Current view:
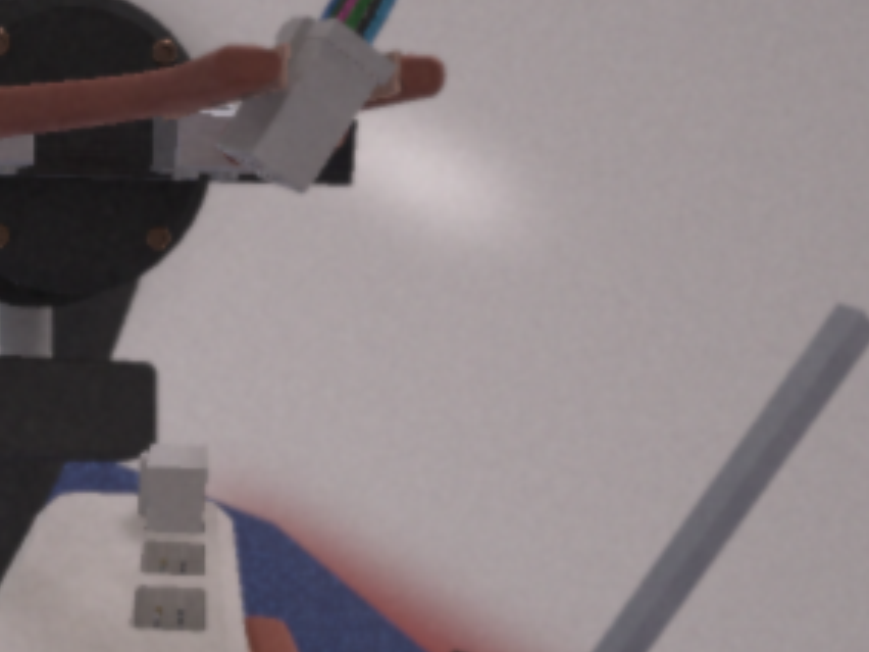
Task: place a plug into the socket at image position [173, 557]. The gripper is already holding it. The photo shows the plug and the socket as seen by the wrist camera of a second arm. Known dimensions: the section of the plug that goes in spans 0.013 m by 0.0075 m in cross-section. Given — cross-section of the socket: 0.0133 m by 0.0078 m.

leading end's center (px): (257, 169)
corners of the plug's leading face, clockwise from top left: (212, 145), (250, 156), (306, 196), (264, 180)
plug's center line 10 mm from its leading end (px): (311, 85)
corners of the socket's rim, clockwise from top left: (143, 540), (204, 543), (205, 576), (138, 573)
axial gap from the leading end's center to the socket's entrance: 45.6 mm
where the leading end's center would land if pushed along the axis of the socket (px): (235, 572)
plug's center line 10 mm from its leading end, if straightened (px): (263, 70)
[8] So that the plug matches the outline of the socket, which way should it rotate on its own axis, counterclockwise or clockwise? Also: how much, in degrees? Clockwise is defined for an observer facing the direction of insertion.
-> clockwise, 19 degrees
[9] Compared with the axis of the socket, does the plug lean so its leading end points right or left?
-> left
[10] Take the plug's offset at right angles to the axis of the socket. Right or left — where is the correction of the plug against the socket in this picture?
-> Left
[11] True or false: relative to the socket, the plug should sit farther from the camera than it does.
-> True
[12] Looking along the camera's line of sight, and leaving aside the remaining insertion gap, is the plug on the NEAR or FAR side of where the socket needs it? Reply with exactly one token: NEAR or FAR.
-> NEAR
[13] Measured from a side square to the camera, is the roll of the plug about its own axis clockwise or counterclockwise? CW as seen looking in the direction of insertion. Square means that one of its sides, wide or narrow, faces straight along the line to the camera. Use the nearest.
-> counterclockwise
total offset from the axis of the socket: 8.7 mm
